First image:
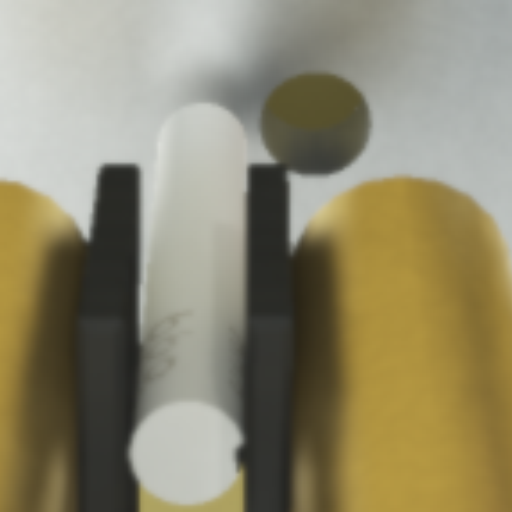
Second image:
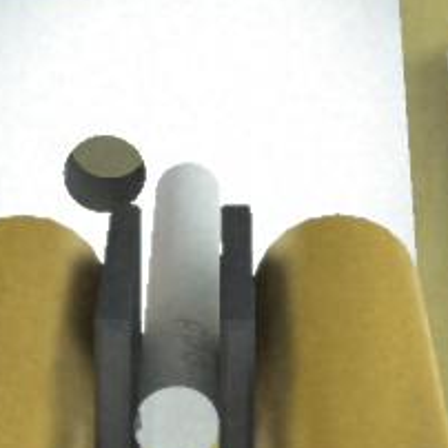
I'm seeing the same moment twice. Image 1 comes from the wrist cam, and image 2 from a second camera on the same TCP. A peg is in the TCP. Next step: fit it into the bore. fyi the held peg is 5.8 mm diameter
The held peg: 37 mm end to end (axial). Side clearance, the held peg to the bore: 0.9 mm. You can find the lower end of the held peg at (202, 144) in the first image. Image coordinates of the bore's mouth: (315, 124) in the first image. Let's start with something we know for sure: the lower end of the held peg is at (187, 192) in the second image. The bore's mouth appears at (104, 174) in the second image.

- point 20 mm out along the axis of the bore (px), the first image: (323, 265)
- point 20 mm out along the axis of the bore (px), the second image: (88, 280)
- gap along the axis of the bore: 3.5 mm
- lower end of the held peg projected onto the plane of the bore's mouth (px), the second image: (188, 175)
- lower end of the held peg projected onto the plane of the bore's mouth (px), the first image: (203, 122)
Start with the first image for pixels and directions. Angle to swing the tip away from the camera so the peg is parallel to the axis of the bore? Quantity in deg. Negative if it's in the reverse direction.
0.0
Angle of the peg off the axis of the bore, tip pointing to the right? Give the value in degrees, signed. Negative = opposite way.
0.0
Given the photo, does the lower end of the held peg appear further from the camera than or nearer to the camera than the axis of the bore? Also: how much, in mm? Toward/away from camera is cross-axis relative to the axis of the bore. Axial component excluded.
nearer, 0.3 mm
